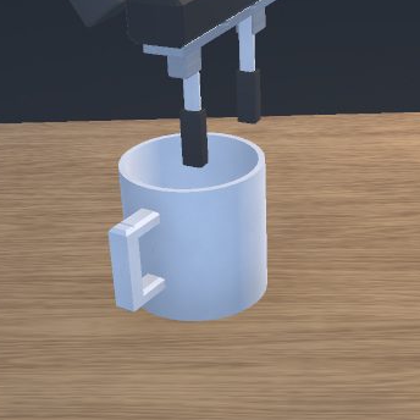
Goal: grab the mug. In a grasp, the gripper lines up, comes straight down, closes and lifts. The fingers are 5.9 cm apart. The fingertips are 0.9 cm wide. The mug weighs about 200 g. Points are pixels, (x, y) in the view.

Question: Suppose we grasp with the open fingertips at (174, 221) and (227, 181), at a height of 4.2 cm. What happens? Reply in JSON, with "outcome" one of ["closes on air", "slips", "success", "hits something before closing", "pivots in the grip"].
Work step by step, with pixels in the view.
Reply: Way in: clear.
The fingers overlap it by 3.7 cm from their tips.
Width at the pads: 0.5 cm
Once gripped, the pads press on it head-on.
Weight: about 200 g
Center of mass: (190, 238), 4.4 cm horizontally from the middle of where it's gripped
The pads can hold that.
Answer: {"outcome": "success"}
